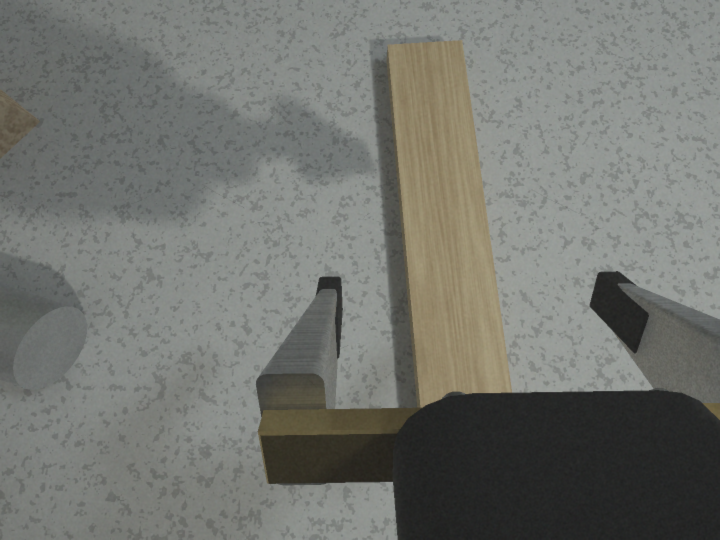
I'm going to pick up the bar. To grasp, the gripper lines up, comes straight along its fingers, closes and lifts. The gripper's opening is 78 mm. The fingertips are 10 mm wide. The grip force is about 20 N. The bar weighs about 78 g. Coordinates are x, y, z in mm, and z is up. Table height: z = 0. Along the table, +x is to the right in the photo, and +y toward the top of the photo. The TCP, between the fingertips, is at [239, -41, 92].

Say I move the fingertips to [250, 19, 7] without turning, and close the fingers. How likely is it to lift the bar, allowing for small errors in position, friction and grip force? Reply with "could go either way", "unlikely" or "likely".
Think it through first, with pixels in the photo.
Open fingertips: [372, 215] and [516, 212]
Their height above the table: 7 mm
Way in: clear.
The fingers overlap it by 13 mm from their tips.
Width at the pads: 44 mm
Once gripped, the pads press on it head-on.
Weight: about 78 g
Center of mass: [443, 223]
The pads can hold that.
Answer: likely
